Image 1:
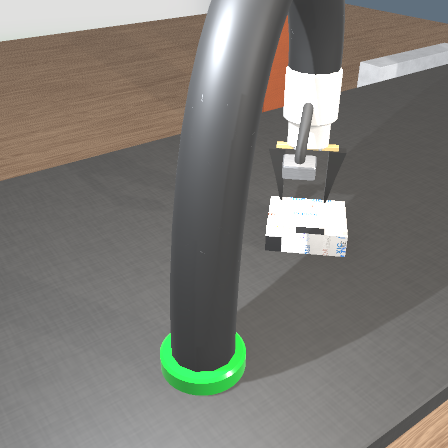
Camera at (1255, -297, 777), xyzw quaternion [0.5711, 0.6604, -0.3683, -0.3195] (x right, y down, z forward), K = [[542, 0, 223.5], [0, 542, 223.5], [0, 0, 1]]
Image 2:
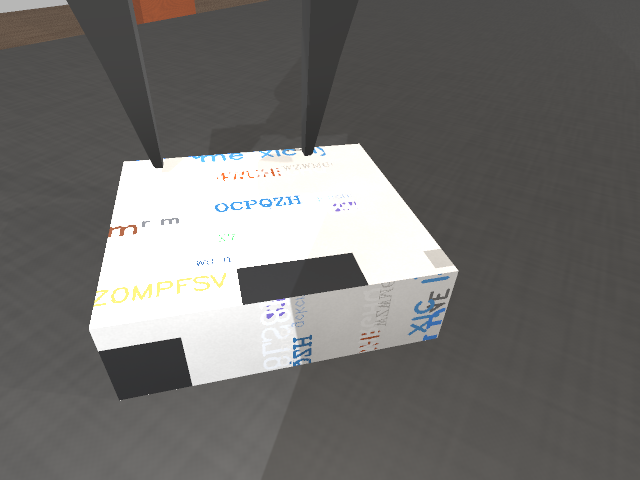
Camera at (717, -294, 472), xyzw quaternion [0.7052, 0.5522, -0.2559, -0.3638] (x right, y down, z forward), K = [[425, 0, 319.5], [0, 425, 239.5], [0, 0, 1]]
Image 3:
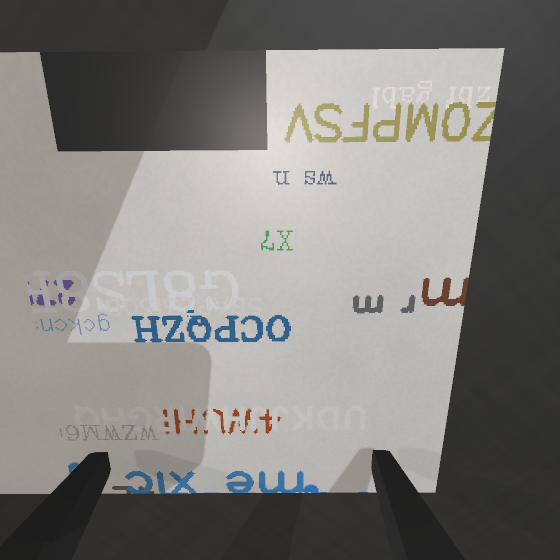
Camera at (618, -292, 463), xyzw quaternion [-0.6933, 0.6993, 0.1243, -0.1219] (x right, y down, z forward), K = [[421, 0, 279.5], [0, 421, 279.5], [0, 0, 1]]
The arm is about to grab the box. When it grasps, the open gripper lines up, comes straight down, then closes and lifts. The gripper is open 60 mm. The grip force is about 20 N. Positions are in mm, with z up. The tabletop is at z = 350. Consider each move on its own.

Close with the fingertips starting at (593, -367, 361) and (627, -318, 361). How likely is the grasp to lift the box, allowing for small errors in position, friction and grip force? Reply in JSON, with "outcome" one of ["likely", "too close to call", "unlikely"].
{"outcome": "unlikely"}

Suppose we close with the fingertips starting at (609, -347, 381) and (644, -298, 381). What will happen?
It slips out as the fingers close.
